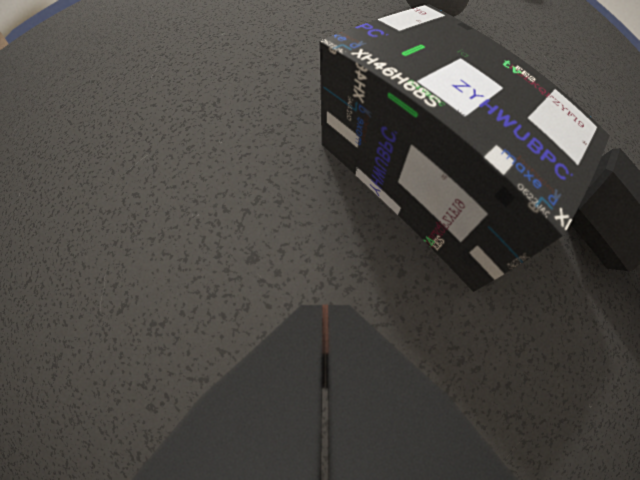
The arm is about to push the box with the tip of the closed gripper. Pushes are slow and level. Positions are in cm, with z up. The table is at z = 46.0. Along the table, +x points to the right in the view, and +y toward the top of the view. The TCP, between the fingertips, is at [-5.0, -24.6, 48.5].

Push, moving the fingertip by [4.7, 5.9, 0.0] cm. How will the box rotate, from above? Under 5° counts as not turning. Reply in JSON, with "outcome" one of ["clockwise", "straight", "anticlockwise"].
{"outcome": "straight"}

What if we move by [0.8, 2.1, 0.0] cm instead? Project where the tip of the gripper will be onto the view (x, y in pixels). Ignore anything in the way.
[350, 256]

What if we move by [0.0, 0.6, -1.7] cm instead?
[325, 309]
